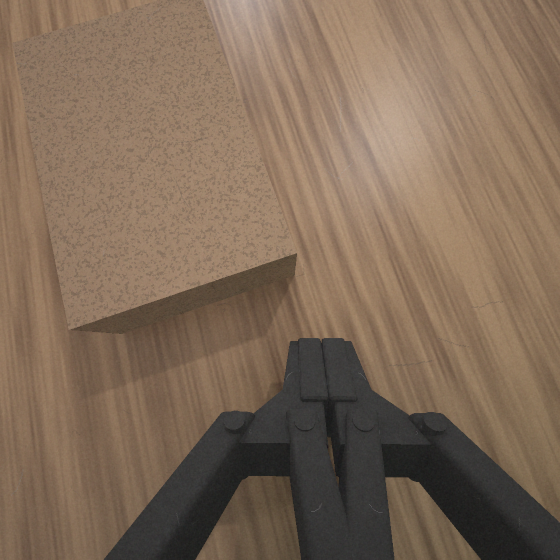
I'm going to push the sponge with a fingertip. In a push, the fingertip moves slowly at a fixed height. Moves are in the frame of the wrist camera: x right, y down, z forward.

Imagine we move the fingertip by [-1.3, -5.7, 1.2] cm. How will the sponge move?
It slides, and turns counterclockwise by about 20° (seen from above).

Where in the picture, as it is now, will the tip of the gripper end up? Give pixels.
[278, 184]

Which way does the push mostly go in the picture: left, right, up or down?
up
